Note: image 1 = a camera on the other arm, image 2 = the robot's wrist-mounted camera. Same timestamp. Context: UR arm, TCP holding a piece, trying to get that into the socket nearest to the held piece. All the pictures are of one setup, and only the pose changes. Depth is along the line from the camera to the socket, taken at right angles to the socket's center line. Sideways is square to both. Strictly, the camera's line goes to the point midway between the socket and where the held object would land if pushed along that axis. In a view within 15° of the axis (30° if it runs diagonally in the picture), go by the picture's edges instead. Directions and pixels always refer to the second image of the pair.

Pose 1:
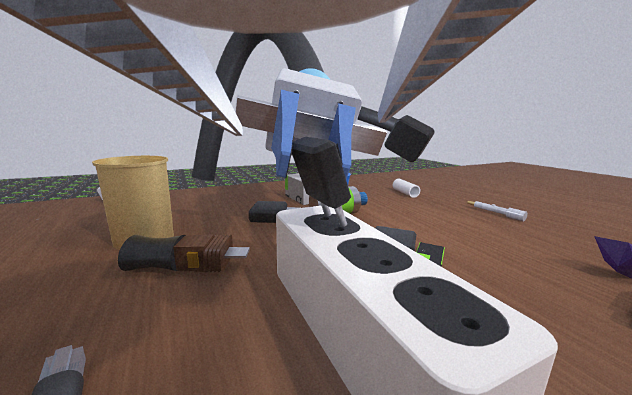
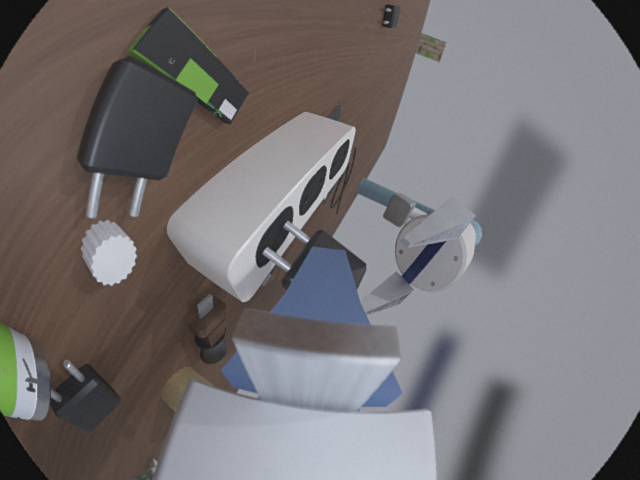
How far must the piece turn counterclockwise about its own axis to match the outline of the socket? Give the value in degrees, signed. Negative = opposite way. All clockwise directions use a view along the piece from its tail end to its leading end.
-1.0
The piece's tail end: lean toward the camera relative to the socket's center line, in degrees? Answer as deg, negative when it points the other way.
-18.5
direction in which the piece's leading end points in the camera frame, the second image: [-0.79, -0.60, -0.13]

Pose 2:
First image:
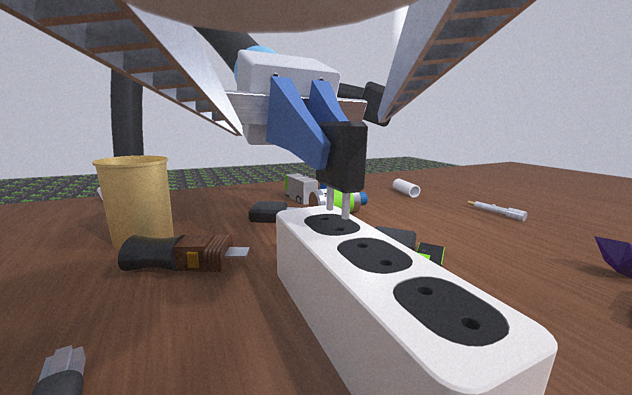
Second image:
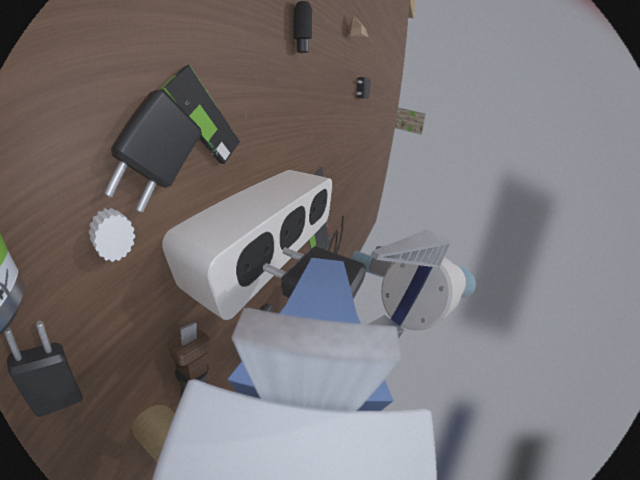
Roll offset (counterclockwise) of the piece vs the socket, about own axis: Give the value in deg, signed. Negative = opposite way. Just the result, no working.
-1.4
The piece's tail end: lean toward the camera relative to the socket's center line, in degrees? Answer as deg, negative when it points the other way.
2.0
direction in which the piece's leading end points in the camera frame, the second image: [-0.89, -0.31, 0.35]

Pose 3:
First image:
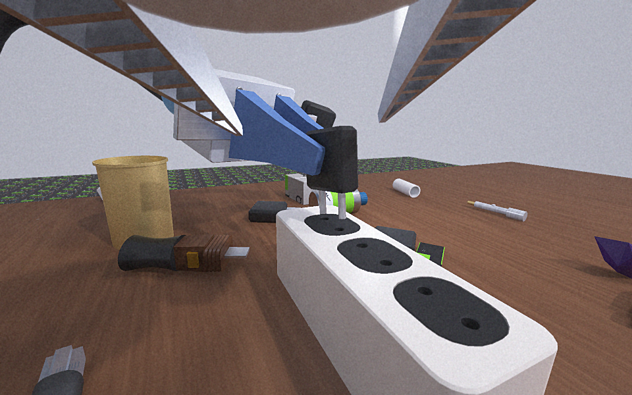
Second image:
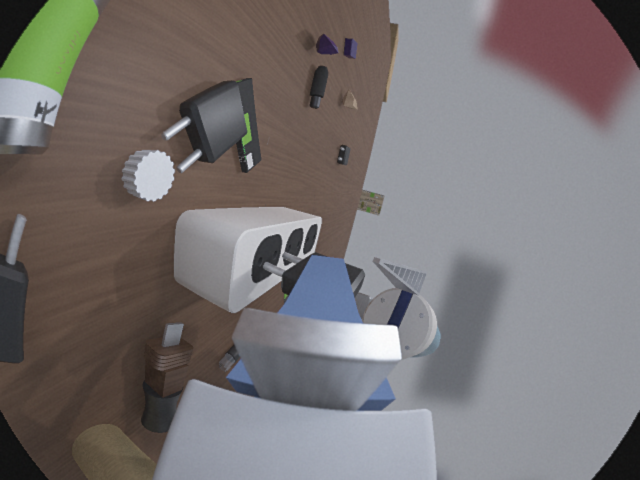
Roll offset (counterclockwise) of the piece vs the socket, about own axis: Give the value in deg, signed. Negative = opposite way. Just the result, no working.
9.0
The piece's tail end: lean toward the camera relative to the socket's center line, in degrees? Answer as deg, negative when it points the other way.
7.1
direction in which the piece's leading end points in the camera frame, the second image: [-0.89, -0.31, 0.35]

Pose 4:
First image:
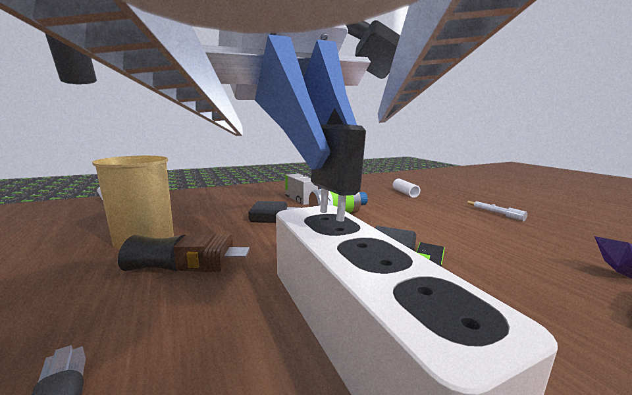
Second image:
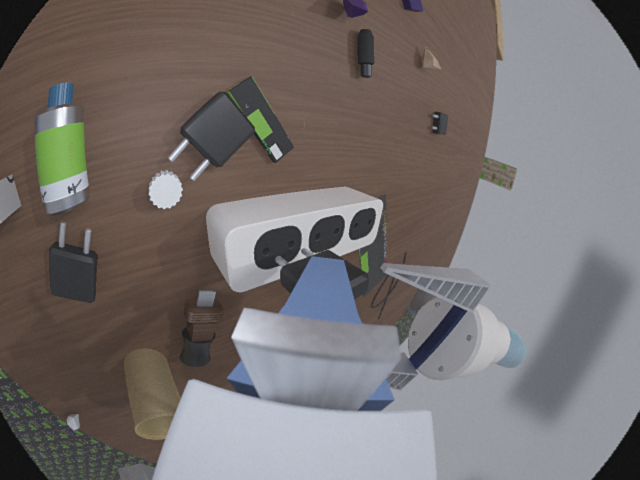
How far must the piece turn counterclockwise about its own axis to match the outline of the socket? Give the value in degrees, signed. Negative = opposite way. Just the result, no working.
-2.2
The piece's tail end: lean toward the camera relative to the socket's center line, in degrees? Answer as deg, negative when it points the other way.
4.0
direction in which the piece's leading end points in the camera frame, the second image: [-0.62, -0.37, 0.69]

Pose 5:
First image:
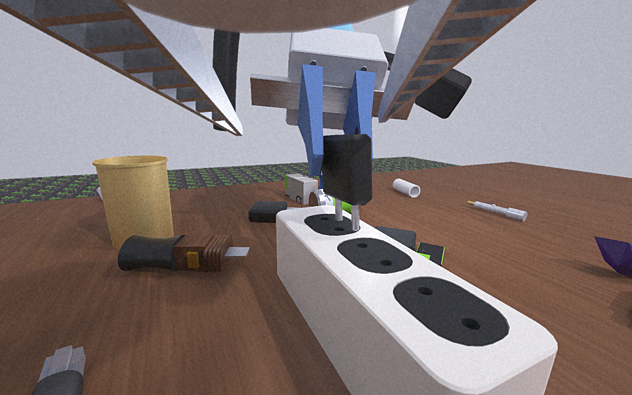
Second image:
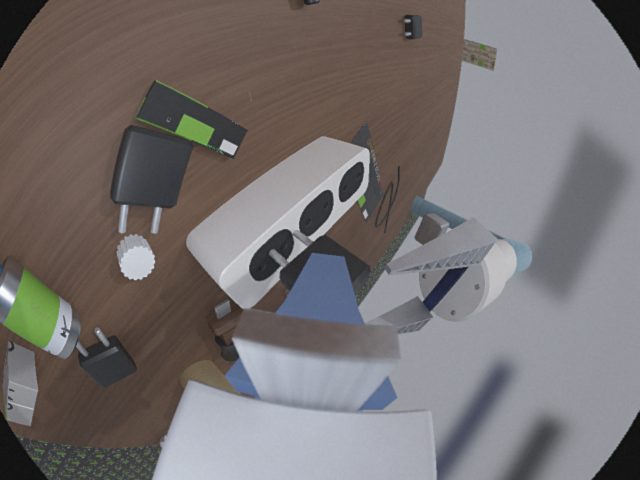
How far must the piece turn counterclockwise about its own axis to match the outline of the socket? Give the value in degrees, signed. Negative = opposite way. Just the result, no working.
1.0
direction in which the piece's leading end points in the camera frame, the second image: [-0.73, -0.53, 0.44]
